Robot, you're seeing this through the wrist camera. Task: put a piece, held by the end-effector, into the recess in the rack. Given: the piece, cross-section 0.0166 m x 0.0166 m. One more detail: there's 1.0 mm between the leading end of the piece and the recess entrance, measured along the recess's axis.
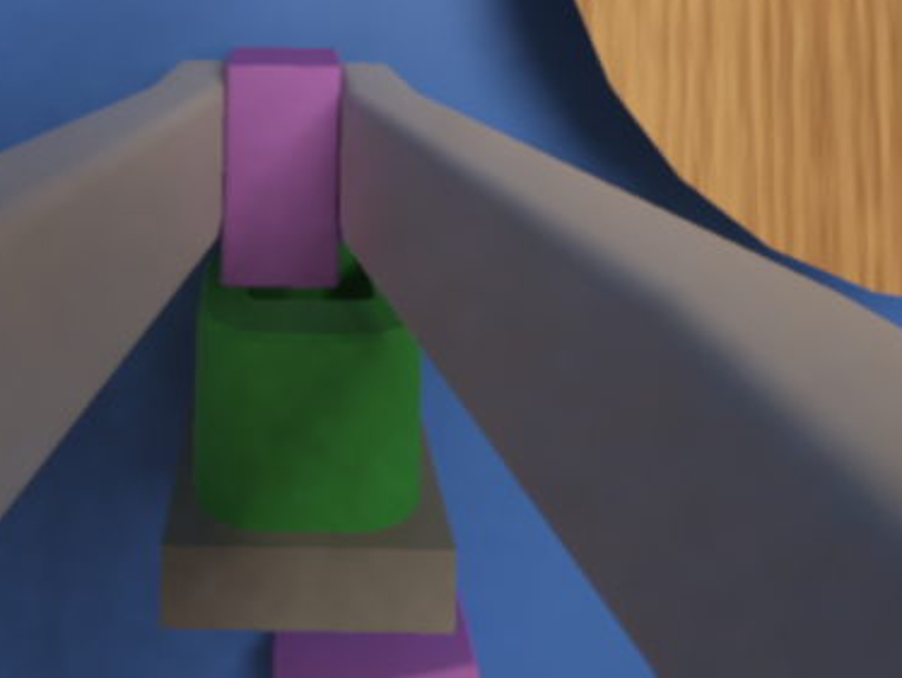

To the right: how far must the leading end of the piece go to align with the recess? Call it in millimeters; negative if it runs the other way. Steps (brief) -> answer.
Tip at (279, 264), recess at (309, 273)
Gap along the axis ≈ 1.0 mm
Pushed straight in, it lands at (279, 271)
Its miss has a component of 30.2 px to the left
Scale that way ≈ 6.77 px/mm
Offset = 30.2 / 6.77 = 4.5 mm
=> 4.5
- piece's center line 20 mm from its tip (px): (282, 128)
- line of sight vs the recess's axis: 68 degrees
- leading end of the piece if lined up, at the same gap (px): (309, 266)
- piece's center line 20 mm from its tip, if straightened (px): (282, 128)
